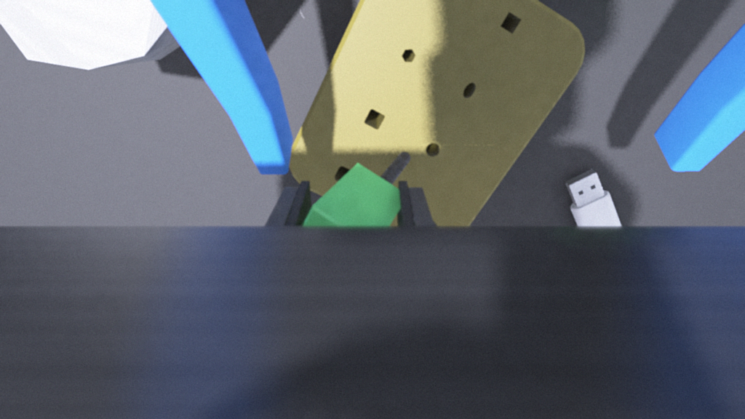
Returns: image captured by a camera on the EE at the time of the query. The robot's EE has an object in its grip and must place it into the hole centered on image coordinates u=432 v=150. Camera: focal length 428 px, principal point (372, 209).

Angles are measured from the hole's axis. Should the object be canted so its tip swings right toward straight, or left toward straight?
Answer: Left

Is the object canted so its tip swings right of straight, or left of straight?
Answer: Right

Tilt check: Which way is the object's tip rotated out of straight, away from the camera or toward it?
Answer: The tip is rotated 6° away from the camera.

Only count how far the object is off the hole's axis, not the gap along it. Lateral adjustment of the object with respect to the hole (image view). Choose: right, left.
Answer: Right
